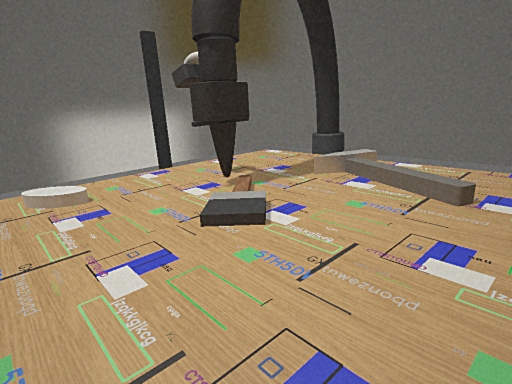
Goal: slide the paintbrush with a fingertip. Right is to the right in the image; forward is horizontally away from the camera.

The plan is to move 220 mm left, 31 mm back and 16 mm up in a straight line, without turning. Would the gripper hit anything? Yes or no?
No
